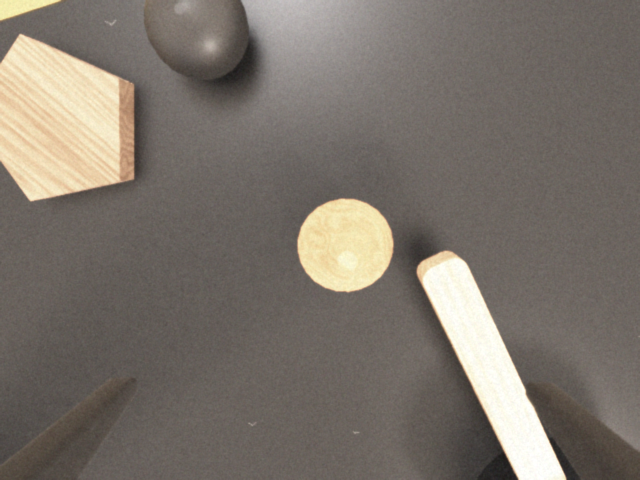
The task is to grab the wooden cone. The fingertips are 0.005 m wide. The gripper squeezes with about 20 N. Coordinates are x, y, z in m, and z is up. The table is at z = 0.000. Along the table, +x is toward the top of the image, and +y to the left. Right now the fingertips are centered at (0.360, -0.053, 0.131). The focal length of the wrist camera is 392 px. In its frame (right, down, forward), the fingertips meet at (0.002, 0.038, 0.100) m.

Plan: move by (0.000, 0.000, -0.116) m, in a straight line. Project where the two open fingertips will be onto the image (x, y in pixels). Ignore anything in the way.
(238, 261) and (421, 261)

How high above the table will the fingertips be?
0.015 m

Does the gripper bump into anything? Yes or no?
Yes

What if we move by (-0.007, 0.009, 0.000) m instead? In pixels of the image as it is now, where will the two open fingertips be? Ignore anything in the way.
(105, 409) and (485, 414)

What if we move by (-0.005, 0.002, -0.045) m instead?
(192, 326) and (459, 328)
